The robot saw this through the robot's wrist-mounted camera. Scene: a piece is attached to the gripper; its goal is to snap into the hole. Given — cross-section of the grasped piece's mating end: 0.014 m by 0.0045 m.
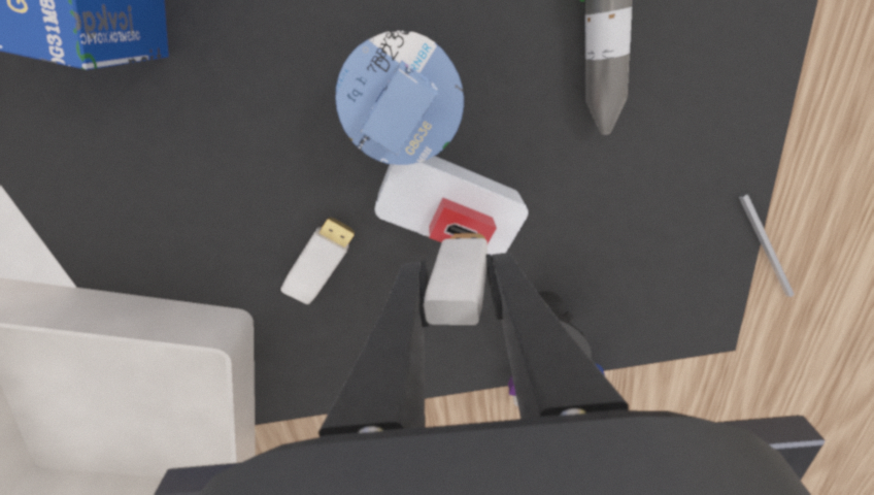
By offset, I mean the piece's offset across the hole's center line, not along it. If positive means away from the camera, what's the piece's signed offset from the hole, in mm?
-1.9 mm
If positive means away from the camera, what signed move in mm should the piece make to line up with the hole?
+1.9 mm
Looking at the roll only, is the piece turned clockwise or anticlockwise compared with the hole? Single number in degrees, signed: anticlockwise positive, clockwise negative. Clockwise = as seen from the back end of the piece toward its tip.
31
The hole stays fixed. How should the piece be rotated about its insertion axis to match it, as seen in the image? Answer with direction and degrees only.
clockwise 31 degrees
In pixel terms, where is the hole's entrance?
[463, 232]
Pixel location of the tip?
[467, 238]
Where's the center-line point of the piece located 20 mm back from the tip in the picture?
[461, 264]
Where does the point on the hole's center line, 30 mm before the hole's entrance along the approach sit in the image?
[470, 270]
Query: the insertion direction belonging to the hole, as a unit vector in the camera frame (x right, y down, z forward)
[-0.04, -0.49, 0.87]
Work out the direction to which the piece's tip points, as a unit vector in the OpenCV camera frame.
[0.17, -0.49, 0.86]
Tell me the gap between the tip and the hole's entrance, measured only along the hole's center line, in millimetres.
9.0
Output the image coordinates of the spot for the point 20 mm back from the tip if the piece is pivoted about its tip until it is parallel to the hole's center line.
[473, 264]
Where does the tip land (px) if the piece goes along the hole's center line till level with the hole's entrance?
[465, 228]
